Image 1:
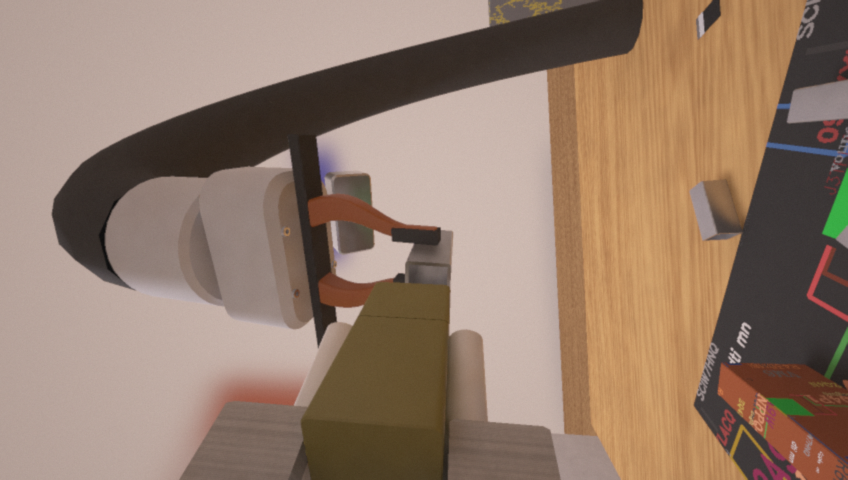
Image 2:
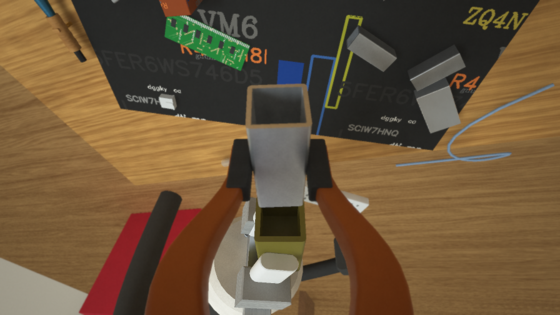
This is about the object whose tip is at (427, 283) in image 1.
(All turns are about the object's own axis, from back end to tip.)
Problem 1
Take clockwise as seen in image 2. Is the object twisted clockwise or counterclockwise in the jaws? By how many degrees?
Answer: 2° counterclockwise
